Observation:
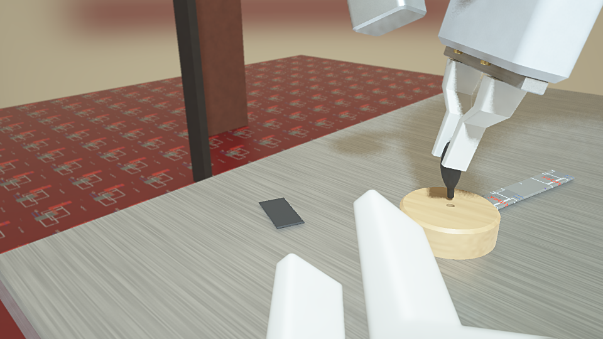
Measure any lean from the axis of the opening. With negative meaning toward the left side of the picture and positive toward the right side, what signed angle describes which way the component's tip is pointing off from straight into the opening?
+4°

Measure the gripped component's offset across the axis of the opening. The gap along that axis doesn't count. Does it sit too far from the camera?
Yes.

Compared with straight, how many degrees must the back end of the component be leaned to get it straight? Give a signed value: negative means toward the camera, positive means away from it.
+19°

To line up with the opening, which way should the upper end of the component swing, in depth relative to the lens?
Away from the lens

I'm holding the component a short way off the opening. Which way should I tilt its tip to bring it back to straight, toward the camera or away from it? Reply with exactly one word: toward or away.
toward
